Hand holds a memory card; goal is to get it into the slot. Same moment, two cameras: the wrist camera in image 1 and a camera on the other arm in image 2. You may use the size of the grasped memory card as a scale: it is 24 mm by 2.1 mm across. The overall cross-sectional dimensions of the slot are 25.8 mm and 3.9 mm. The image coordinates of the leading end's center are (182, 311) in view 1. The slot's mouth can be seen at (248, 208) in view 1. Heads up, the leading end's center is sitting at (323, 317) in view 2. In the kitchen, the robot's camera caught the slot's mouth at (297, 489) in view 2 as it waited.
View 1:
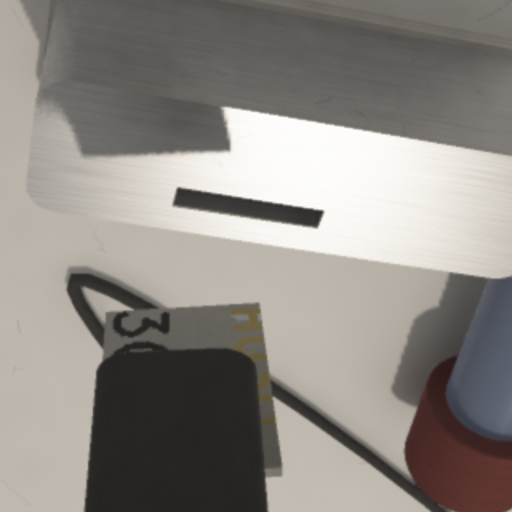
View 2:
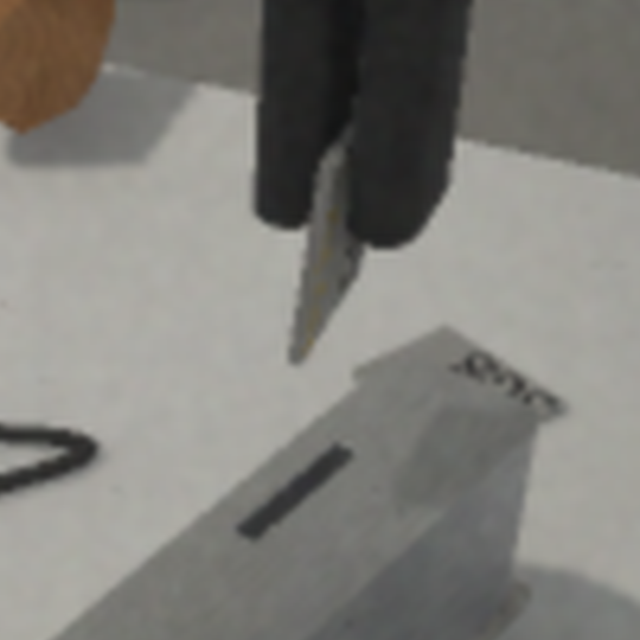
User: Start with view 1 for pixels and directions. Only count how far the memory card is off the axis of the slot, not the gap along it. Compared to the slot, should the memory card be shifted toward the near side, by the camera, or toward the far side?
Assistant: Toward the near side, 1.7 mm.
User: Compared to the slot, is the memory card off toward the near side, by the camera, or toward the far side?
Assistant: Toward the far side, 1.7 mm.
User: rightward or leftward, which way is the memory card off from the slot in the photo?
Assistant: leftward
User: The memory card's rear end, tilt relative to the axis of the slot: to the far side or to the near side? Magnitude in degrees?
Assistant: 5° to the near side
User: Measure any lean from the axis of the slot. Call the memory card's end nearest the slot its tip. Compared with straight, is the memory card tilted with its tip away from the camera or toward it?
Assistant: It's tilted with its tip away from the camera.
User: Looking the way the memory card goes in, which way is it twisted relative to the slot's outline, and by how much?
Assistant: Counterclockwise, 15°
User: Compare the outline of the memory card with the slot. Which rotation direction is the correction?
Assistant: Clockwise
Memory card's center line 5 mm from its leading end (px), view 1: (183, 333)
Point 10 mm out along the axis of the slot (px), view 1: (252, 247)
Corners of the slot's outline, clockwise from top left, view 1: (178, 188), (323, 211), (317, 227), (173, 205)
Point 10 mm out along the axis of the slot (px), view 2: (301, 434)
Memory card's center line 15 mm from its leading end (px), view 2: (339, 229)
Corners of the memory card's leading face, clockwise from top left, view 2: (345, 269), (359, 274), (300, 367), (286, 363)
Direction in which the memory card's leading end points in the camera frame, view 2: [-0.02, 0.65, 0.76]
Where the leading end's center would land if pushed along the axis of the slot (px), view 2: (314, 441)
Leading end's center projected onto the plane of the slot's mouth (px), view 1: (182, 219)
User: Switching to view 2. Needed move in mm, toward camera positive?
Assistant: 11.6 mm
